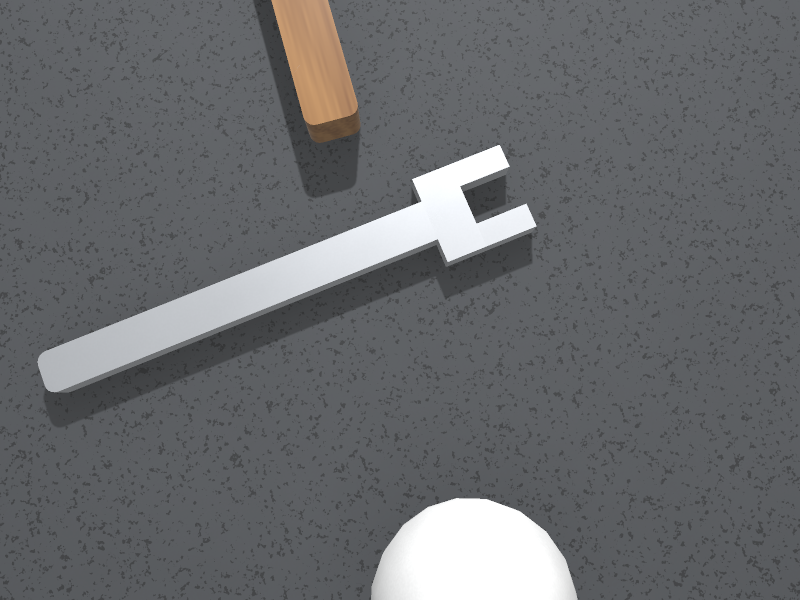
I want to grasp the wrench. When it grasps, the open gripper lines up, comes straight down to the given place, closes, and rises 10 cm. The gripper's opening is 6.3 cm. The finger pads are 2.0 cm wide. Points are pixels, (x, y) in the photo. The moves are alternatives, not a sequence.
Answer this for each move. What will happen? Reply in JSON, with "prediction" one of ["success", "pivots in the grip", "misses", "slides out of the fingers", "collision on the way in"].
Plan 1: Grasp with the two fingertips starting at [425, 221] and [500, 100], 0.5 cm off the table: {"prediction": "collision on the way in"}
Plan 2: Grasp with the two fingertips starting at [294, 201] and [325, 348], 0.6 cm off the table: {"prediction": "success"}
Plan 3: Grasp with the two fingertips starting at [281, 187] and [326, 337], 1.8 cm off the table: {"prediction": "misses"}
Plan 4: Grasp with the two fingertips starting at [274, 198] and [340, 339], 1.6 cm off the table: {"prediction": "misses"}
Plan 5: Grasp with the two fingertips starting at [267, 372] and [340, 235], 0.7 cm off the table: {"prediction": "collision on the way in"}
